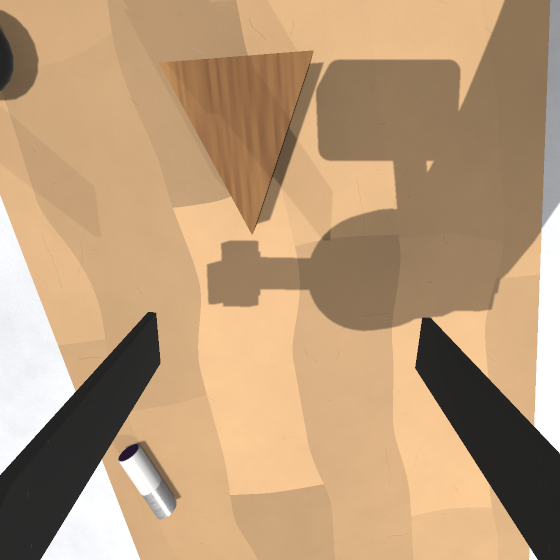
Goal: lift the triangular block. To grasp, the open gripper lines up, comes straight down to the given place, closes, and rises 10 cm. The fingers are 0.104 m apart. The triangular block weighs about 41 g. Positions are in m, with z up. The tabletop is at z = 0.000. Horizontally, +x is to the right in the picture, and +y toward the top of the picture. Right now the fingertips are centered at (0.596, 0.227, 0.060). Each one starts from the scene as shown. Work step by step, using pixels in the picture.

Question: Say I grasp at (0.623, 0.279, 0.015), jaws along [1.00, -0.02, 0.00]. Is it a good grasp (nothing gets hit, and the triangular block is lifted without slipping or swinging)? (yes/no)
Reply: Open fingertips: (234, 196) and (453, 200)
Their height above the table: 0.015 m
Way in: a finger hits the triangular block at (222, 179).
Answer: no

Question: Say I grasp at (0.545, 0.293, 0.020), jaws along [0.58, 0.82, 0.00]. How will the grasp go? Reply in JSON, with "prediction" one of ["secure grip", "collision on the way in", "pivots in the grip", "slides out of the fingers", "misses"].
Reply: Open fingertips: (119, 258) and (236, 61)
Their height above the table: 0.020 m
Way in: a finger hits the triangular block at (259, 63).
Answer: {"prediction": "collision on the way in"}

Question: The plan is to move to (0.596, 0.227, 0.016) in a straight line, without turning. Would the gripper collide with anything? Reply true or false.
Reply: Path of the gripper's tip: (288, 340) to (287, 301)
Height above the table: 0.060 m to 0.016 m
Nothing is in the way.
Answer: false
